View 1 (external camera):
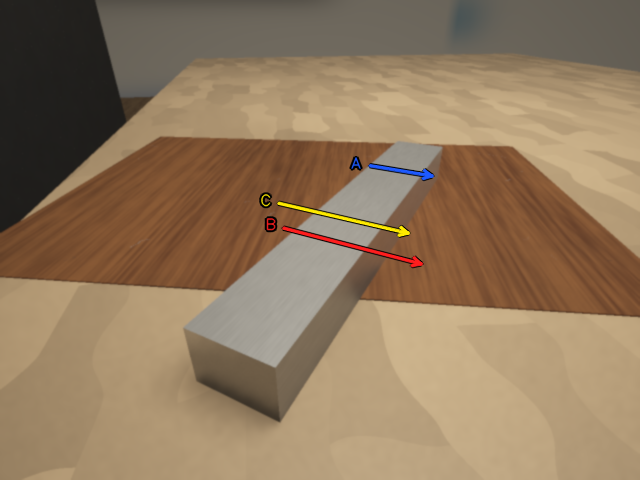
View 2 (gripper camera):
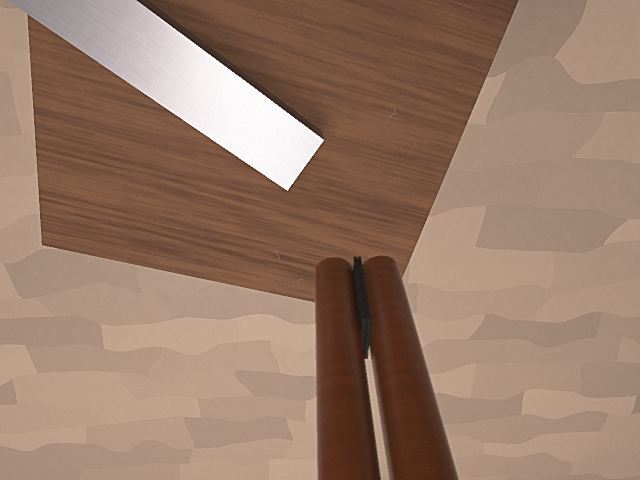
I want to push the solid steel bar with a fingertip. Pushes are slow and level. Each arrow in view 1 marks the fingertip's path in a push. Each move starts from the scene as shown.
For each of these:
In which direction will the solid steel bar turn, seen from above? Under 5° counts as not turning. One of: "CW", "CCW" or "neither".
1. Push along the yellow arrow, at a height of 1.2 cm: CW
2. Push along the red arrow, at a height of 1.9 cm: CCW
